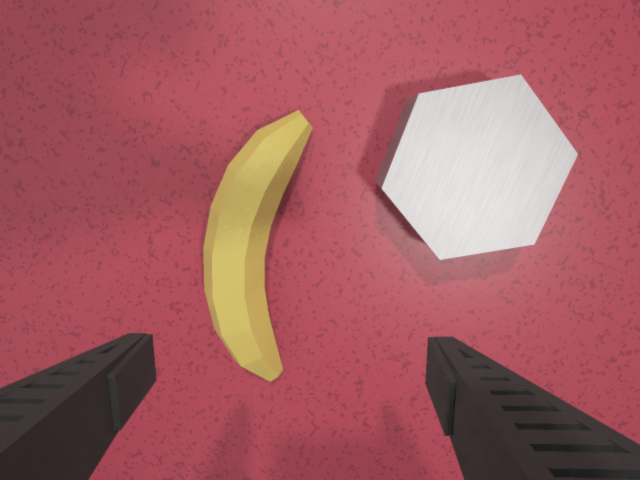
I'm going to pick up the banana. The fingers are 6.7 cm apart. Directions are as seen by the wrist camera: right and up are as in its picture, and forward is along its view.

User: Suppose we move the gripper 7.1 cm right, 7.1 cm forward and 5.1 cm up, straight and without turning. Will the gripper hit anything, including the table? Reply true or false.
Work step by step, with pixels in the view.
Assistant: Path of the gripper's tip: [289, 358] to [479, 187]
Height above the table: 12.6 cm to 4.5 cm
Nothing is in the way.
Answer: false
